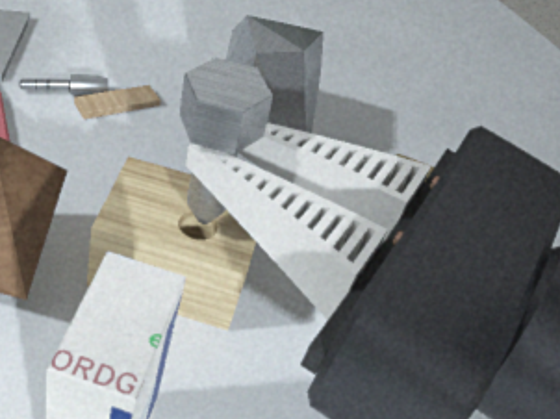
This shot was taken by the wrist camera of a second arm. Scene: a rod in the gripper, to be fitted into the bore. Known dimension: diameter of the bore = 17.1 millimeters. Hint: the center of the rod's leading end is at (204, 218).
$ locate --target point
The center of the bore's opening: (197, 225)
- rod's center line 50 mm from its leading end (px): (220, 129)
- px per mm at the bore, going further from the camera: 1.6
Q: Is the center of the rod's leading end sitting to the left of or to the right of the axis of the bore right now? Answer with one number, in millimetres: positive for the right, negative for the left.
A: 2
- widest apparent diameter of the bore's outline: 40 px
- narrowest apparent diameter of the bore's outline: 28 px
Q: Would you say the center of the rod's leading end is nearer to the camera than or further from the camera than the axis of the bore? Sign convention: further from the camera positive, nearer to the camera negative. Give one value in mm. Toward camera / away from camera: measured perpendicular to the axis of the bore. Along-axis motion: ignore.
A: -1
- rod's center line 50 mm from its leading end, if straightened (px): (225, 125)
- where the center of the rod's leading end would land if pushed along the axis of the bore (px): (201, 228)
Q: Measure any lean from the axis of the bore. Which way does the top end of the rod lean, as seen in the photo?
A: Left
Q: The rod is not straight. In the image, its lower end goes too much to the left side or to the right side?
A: right
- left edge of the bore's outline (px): (178, 220)
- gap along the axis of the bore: 6 mm
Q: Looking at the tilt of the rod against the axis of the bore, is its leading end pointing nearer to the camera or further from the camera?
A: further
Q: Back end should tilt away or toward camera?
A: away
